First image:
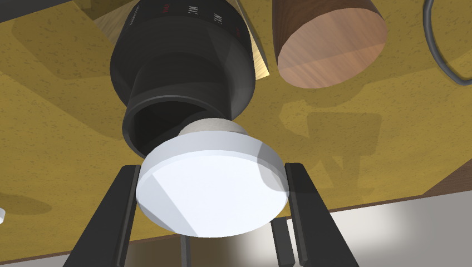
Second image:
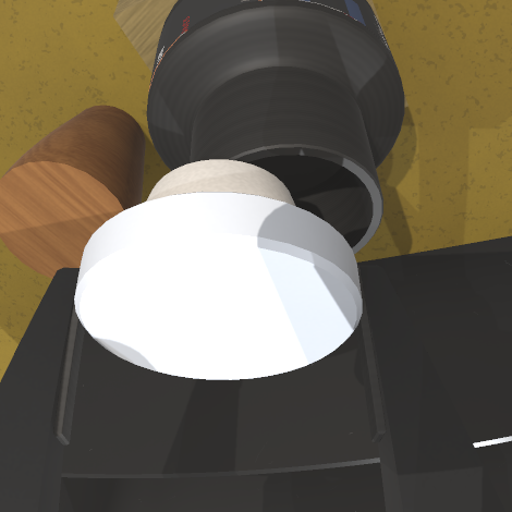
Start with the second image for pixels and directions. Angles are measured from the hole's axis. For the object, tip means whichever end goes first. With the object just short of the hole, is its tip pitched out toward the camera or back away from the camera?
Out toward the camera

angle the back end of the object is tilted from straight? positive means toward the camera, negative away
-2.4°

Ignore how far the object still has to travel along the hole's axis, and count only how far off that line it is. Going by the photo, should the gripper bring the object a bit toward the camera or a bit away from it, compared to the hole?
A bit away from the camera, 4.4 mm.

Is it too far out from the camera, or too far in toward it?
Too far in toward the camera, 4.4 mm.

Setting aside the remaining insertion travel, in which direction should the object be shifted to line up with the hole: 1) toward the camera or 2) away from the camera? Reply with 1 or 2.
2

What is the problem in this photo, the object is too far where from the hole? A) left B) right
A
